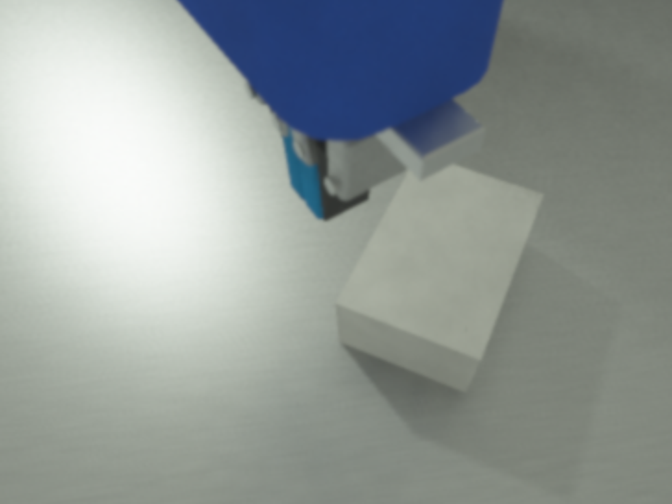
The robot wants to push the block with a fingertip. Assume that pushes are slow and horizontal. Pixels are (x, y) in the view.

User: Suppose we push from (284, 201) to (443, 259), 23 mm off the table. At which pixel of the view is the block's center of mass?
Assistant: (441, 268)

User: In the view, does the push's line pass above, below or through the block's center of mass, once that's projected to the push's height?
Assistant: Through it

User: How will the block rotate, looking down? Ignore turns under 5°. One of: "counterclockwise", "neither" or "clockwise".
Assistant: neither
